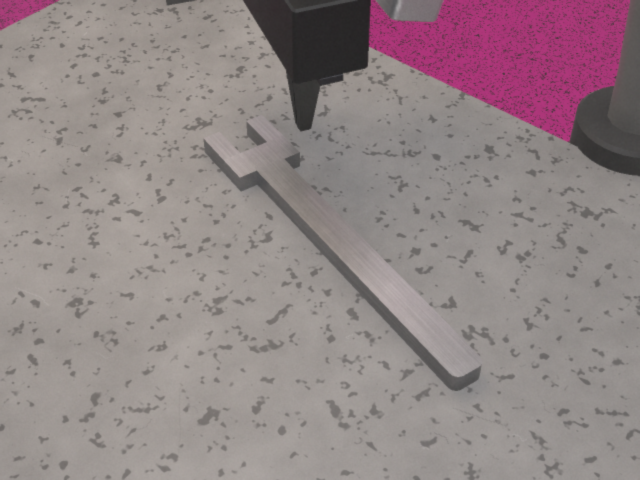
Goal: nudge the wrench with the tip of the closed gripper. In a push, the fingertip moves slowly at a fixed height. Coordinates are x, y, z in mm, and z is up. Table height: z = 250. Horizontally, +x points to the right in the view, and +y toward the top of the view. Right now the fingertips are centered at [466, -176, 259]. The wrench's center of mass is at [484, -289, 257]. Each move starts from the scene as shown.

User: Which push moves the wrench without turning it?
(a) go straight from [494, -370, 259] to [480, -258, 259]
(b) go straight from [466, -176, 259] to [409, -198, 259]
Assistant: (a)

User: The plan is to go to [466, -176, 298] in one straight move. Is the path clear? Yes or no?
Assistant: Yes

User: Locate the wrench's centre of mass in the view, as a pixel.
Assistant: [326, 229]

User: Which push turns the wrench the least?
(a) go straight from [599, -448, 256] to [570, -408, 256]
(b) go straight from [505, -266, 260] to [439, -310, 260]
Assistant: (a)

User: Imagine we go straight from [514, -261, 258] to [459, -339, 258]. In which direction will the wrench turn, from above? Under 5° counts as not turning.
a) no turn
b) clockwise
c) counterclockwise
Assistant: b

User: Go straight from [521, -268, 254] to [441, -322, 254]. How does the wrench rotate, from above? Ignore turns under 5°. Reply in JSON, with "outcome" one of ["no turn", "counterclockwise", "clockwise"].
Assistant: {"outcome": "clockwise"}
